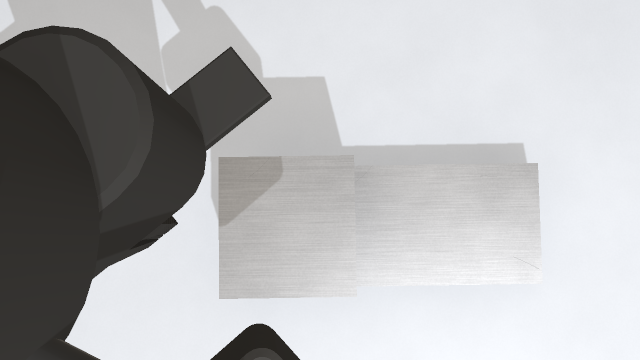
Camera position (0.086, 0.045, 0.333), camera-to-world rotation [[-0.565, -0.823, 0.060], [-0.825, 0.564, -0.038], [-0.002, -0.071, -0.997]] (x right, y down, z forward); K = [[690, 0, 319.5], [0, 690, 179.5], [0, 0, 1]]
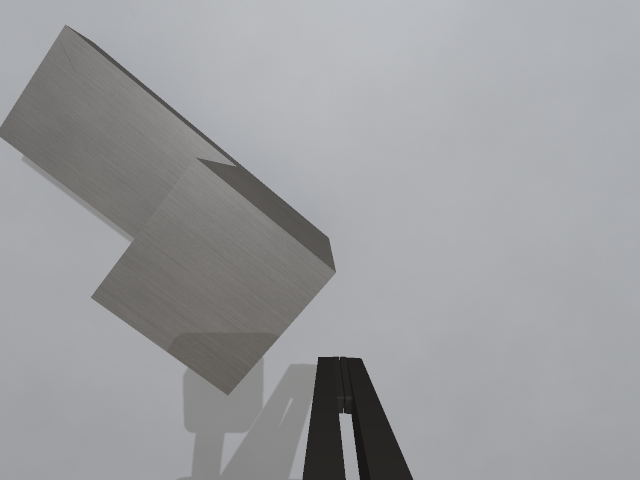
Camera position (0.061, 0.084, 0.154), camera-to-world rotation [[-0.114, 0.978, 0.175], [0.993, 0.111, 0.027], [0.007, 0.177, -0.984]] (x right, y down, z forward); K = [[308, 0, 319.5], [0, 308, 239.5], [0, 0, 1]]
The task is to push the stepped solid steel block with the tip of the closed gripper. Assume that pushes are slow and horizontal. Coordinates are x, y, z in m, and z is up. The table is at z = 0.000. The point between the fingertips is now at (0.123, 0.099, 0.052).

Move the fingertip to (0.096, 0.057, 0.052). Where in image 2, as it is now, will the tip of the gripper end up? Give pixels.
(227, 278)

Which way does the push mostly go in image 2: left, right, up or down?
left

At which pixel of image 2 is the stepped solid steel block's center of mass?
(203, 226)

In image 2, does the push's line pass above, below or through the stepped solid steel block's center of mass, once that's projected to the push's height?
Through it

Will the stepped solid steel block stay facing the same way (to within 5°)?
Yes

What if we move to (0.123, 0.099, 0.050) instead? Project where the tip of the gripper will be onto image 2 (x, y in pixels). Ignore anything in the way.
(338, 360)

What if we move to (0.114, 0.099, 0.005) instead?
(335, 293)

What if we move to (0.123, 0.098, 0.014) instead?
(330, 318)

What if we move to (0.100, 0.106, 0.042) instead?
(362, 295)

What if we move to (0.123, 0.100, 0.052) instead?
(341, 363)

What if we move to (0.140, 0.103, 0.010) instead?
(336, 345)
